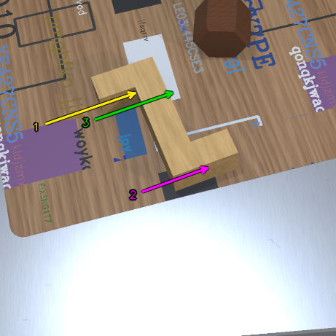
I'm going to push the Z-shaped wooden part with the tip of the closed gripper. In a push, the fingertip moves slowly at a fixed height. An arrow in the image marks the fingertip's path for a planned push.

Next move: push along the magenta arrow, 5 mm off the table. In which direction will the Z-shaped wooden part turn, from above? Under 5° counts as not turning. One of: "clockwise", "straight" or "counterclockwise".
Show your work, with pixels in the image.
The push goes from [142, 191] to [207, 168].
In the image, it goes mostly right.
The center of mass is at [163, 122]. Projected to the push's height, it's at [164, 127].
The push's line passes below the center of mass.
Pushing right, below the center of mass, turns it counterclockwise.
Answer: counterclockwise
